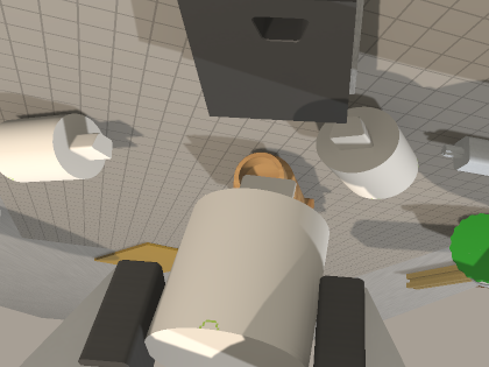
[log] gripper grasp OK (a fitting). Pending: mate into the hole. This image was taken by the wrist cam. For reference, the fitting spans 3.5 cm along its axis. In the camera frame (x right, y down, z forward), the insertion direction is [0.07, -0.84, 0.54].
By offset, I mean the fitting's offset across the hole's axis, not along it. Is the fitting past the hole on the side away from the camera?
Yes

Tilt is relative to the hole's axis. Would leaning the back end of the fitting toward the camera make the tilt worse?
Yes

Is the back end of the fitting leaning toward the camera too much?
Yes

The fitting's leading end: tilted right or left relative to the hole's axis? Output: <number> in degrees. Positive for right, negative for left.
6
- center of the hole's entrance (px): x=280, y=29
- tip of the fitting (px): x=270, y=186
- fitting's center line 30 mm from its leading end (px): x=232, y=331
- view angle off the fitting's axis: 52°
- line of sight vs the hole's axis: 48°
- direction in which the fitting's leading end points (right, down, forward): [0.15, -0.70, 0.70]
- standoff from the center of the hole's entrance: 28 mm
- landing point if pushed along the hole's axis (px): x=284, y=74
